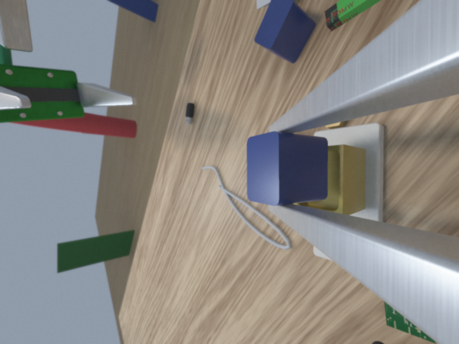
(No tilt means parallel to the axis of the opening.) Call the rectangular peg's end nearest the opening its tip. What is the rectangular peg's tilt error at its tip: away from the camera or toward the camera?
The tip is off by 10° toward the camera.

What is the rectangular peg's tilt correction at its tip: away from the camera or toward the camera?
The tip needs 10° away from the camera.

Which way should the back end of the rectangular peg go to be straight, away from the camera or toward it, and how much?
Toward the camera, 10 degrees.

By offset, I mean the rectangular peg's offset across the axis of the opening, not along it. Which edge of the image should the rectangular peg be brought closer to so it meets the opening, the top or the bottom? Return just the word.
bottom
